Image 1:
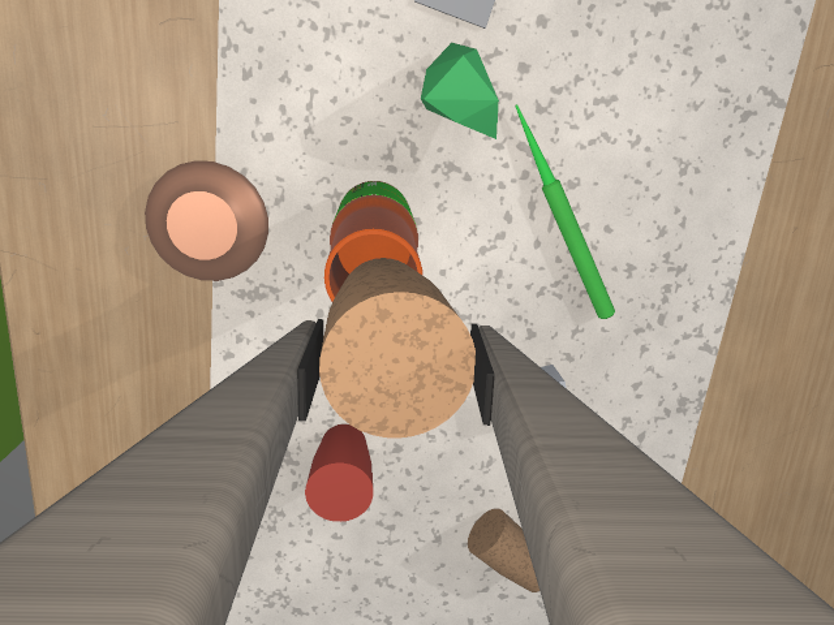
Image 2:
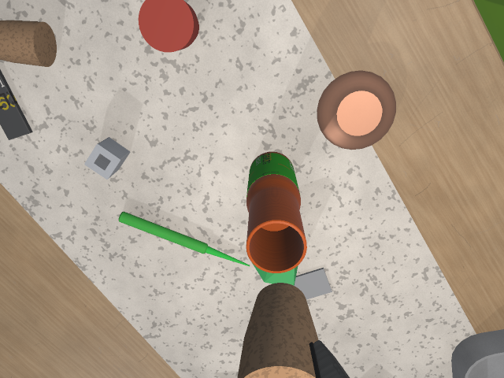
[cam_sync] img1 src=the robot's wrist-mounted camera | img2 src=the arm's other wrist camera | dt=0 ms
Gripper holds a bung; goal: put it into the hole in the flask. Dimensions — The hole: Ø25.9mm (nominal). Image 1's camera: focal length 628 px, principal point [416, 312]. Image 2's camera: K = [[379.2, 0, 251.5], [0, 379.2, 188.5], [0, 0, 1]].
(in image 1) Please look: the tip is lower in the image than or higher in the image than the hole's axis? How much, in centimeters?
higher, 0.4 cm

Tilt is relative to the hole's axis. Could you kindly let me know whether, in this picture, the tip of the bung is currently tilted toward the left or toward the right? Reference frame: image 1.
The tip is tilted toward the left.

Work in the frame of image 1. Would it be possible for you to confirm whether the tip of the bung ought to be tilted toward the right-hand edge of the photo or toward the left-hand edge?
It ought to be tilted toward the right-hand edge.
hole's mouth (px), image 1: [373, 278]
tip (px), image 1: [382, 298]
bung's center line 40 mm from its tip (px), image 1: [397, 363]
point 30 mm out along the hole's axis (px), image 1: [373, 308]
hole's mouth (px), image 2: [276, 247]
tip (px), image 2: [281, 303]
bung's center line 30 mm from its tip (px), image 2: [281, 366]
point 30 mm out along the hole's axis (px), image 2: [278, 285]
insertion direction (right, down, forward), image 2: [0.03, -0.36, 0.93]
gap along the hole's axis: 3.5 cm
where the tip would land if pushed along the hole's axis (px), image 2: [277, 256]
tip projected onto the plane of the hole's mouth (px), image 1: [381, 264]
